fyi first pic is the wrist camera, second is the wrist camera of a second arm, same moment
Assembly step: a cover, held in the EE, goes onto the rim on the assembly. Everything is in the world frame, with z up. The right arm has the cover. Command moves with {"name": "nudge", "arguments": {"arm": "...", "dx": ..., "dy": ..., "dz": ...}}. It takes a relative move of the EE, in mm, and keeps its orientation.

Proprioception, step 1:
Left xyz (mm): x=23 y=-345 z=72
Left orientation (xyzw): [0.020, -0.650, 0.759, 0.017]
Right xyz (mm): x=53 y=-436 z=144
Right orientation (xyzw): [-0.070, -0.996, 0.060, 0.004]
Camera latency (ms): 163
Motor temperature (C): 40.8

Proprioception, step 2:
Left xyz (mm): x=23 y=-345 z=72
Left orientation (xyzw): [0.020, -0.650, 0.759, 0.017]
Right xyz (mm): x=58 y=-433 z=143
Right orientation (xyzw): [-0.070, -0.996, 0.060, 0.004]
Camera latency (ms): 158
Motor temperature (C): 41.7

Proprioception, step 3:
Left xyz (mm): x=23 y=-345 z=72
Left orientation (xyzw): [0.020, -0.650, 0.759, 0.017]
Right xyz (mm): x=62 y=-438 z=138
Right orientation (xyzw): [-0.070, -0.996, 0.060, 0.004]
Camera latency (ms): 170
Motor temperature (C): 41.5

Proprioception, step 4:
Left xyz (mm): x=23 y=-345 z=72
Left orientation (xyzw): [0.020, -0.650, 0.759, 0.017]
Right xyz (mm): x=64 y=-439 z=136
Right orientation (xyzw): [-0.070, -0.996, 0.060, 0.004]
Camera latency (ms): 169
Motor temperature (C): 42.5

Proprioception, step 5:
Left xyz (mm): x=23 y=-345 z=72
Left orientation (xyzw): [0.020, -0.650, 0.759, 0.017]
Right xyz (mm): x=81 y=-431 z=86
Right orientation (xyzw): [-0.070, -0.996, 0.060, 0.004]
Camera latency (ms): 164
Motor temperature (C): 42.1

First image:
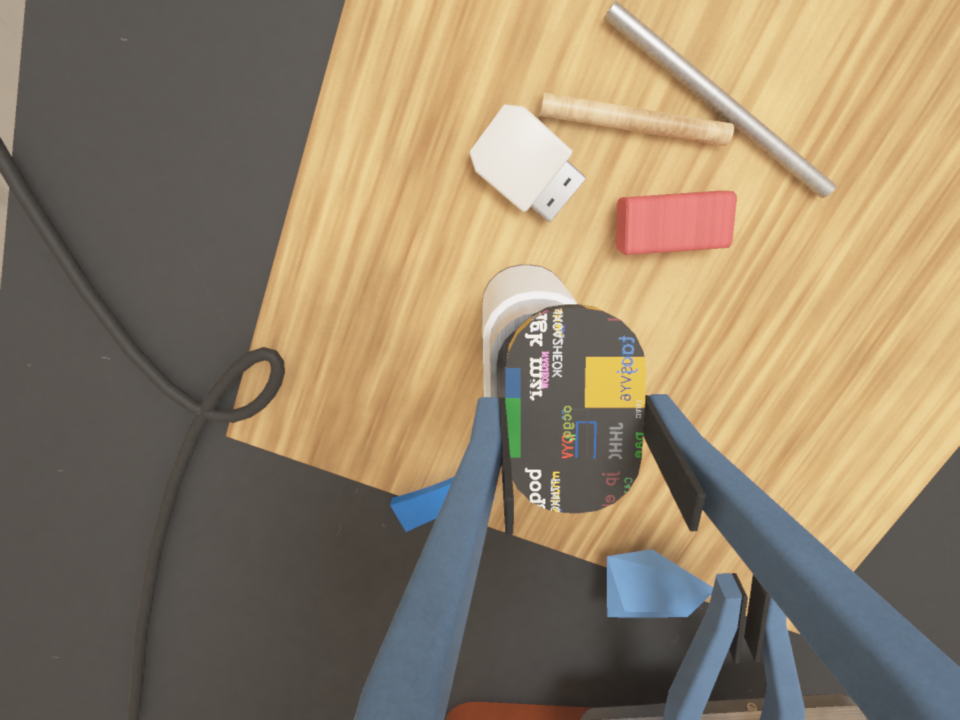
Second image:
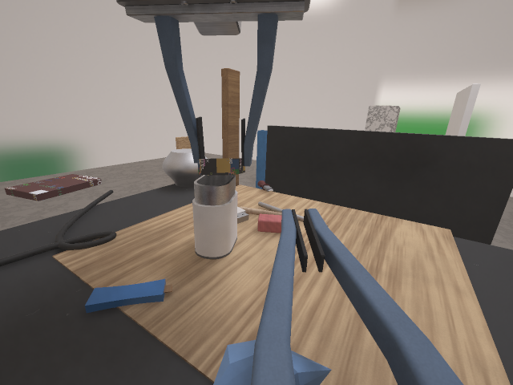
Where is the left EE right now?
x=23 y=-345 z=72
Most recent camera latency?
164 ms
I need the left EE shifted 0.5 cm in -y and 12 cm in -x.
{"name": "nudge", "arguments": {"arm": "left", "dx": -120, "dy": -5, "dz": 0}}
